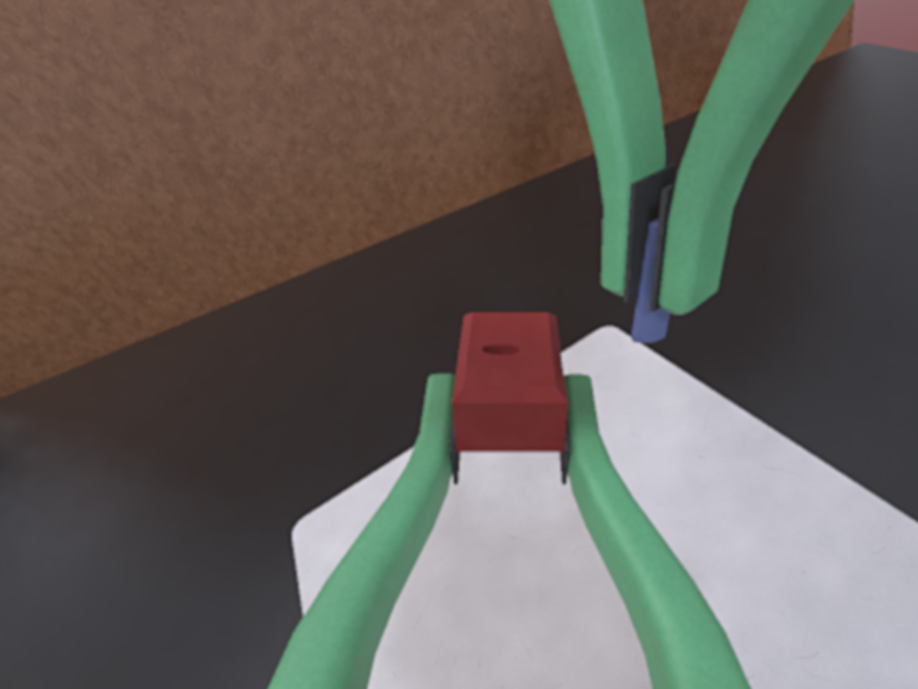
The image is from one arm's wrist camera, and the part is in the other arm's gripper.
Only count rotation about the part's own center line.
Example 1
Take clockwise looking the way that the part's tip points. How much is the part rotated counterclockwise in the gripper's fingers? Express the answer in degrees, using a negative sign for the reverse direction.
-27
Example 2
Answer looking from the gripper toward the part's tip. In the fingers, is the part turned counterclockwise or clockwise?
Clockwise
